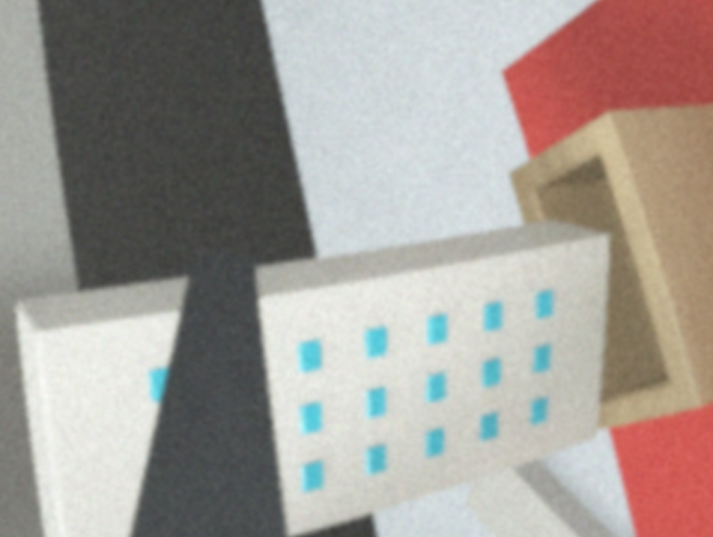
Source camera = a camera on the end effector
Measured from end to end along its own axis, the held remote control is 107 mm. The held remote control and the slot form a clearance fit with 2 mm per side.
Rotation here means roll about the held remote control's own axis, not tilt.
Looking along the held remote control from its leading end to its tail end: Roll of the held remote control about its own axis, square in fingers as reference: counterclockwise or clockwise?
clockwise
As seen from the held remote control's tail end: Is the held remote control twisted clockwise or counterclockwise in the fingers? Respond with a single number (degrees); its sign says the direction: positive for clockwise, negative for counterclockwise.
-26
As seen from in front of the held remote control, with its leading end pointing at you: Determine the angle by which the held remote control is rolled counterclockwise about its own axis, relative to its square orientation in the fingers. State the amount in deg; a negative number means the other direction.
-26
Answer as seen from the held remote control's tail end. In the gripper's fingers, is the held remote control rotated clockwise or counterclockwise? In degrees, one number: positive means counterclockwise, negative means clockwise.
26
